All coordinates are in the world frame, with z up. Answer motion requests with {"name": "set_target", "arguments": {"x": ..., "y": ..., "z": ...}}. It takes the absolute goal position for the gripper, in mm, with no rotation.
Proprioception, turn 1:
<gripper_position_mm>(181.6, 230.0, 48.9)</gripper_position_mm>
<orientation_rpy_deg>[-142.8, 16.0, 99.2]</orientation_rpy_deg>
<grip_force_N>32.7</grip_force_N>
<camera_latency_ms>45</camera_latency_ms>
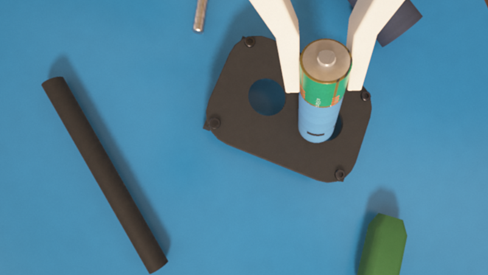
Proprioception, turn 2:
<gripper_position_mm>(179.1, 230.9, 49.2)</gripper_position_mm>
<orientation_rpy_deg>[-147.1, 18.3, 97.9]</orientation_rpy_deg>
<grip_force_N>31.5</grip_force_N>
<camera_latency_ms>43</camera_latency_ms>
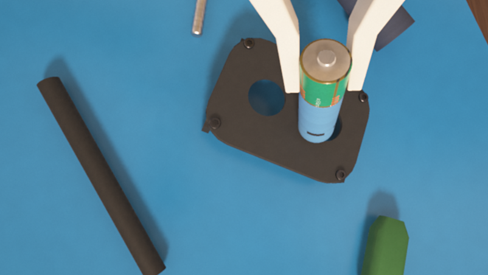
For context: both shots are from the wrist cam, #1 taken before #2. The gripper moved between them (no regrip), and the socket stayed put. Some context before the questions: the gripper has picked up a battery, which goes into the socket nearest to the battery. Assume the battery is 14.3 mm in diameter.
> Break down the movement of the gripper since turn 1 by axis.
(-2.5, 0.9, 0.3)

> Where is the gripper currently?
(179.1, 230.9, 49.2)
